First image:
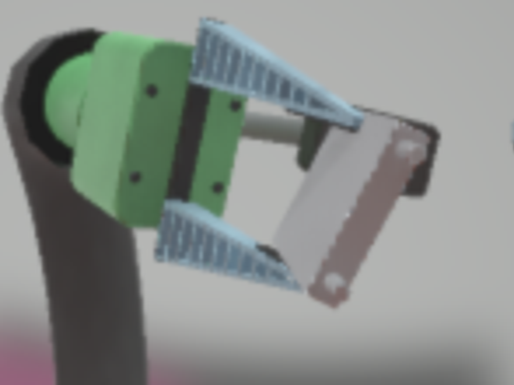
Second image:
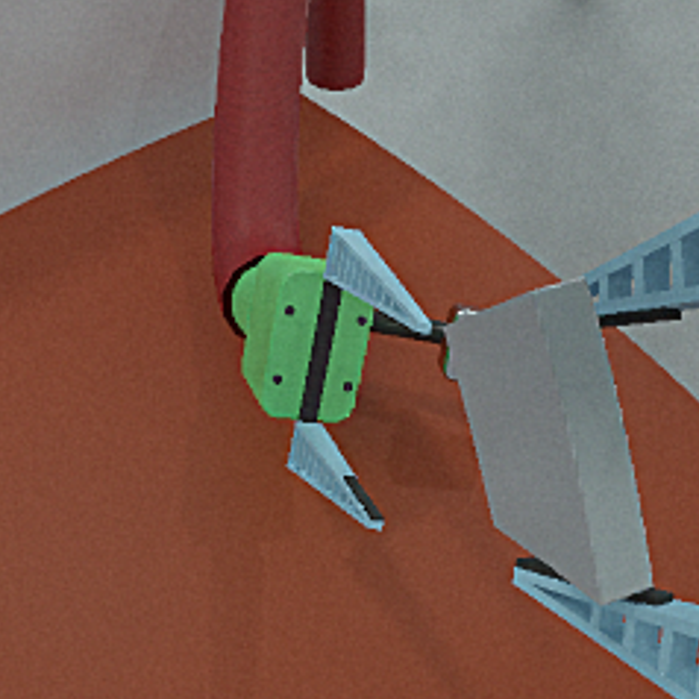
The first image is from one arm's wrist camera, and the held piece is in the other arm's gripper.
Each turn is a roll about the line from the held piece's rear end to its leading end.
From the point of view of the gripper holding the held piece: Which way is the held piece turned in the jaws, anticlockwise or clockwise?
anticlockwise
